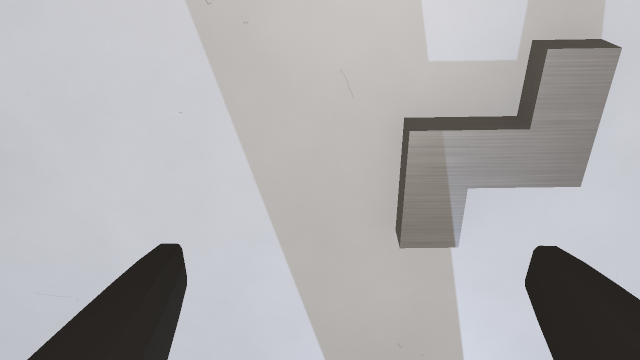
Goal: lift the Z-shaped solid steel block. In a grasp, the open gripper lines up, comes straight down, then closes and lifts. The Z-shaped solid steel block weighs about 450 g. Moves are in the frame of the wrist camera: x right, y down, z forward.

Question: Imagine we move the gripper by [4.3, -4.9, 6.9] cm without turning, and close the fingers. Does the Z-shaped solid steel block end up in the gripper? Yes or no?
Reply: No
